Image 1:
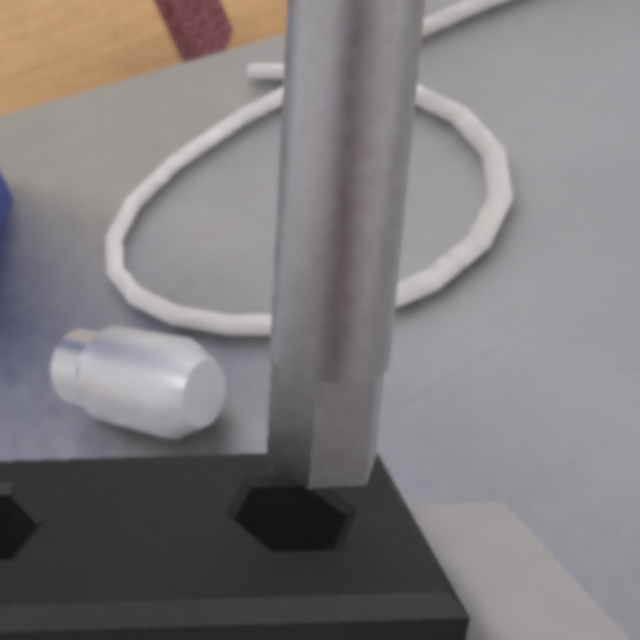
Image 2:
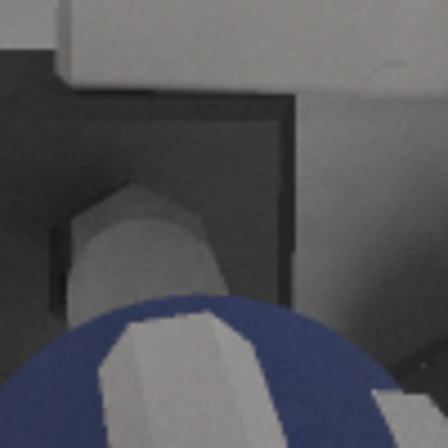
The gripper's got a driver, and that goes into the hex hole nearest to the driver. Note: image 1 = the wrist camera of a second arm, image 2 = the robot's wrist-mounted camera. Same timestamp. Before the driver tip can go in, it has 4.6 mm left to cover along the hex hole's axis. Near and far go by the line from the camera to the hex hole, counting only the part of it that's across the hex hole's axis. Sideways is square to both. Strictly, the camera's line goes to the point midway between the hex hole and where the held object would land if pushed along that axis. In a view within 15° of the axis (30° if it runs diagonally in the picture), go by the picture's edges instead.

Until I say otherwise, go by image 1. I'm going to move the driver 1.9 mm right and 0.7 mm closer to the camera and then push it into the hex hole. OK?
No. That move goes the wrong way. Tilt the driver's rear end 4° closer to the camera, pivoting on its tip. Move the driver 1.9 mm left and 0.7 mm closer to the camera. Then push it straight in.
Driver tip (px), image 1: (320, 465)
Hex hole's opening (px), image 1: (291, 510)
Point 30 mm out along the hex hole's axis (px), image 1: (326, 174)
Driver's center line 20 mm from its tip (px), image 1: (337, 235)
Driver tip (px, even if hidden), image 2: (135, 252)
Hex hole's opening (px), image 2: (126, 267)
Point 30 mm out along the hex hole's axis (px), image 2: (201, 413)
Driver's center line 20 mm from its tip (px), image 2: (156, 347)
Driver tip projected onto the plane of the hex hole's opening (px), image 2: (126, 235)
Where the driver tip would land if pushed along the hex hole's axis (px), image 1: (315, 509)
